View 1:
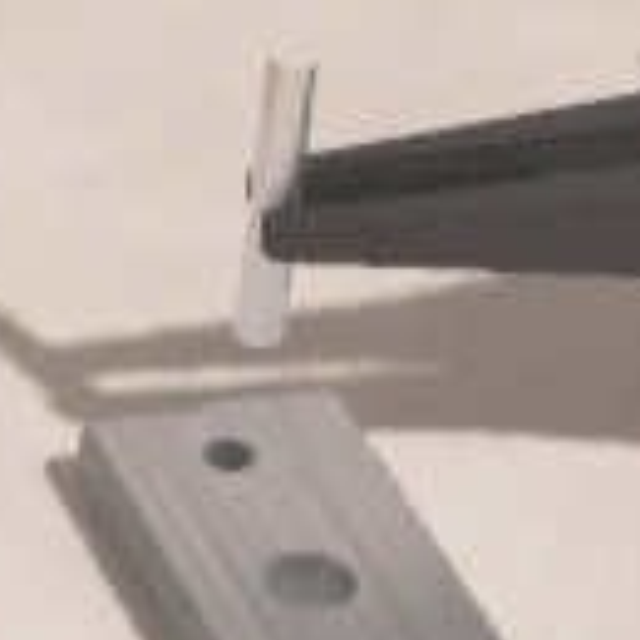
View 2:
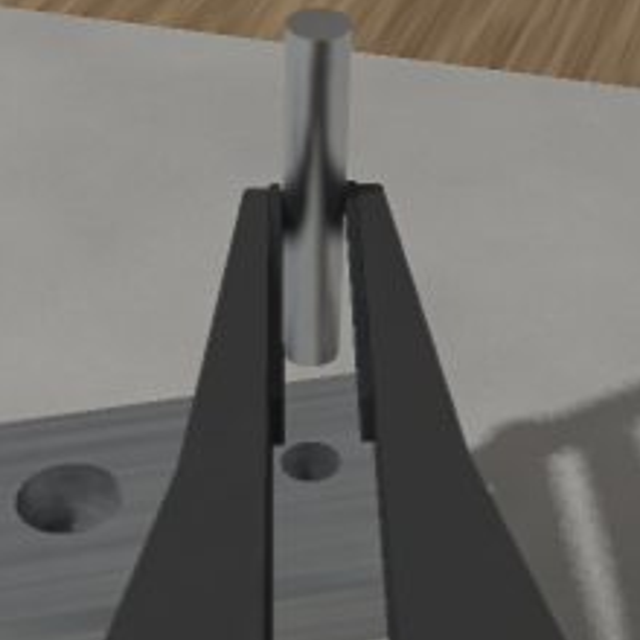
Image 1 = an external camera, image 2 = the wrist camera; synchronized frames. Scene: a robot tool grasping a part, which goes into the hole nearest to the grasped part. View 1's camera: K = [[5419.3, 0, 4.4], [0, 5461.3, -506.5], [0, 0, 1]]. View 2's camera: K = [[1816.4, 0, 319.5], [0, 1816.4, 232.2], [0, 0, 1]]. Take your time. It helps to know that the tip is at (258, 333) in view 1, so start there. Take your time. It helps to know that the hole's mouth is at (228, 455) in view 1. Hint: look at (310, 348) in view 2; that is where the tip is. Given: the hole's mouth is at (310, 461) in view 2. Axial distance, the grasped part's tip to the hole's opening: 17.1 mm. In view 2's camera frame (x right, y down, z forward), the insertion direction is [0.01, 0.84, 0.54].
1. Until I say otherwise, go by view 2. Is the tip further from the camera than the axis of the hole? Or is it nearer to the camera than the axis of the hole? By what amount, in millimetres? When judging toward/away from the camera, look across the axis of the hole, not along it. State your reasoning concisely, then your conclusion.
View 2: tip at (310, 348), hole at (310, 461)
View 1: tip at (258, 333), hole at (228, 455)
Let g be the gap along the axis, d the offset away from view 2's camera, and s the offset to the right in view 2
s ≈ 0.1 mm
In view 2 it looks 11.4 mm out along the axis: 0.77 g + 0.64 d = 11.4
In view 1 it looks 2.6 mm across the axis (right is positive): -0.98 d - 0.2 s = 2.6
Solving: g = 17.0 mm, d = -2.7 mm
So: 2.7 mm nearer

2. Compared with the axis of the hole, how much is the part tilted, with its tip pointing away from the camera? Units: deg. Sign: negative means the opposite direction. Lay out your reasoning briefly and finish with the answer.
Tip at (310, 348)
30 mm back along its center line: (317, 94)
If it were straight, that would be at (306, 85)
The difference has a component of 8.0 px nearer to the camera
At about 5.18 px/mm, that's 8.0 / 5.18 = 1.5 mm
Its tail end leans asin(1.5 / 30) = 3° that way, so its tip points further from the camera
So: 3

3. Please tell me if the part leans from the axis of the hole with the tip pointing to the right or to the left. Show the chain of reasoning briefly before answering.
Tip at (310, 348)
30 mm back along its center line: (317, 94)
If it were straight, that would be at (306, 85)
The difference has a component of 10.0 px to the right
At about 10.89 px/mm, that's 10.0 / 10.89 = 0.9 mm
Its tail end leans asin(0.9 / 30) = 2° that way, so its tip points to the left
So: left
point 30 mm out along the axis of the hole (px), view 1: (243, 241)
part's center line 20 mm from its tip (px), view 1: (276, 186)
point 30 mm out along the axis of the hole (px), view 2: (307, 226)
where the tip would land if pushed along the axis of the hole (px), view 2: (311, 477)
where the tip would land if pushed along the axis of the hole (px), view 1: (249, 454)
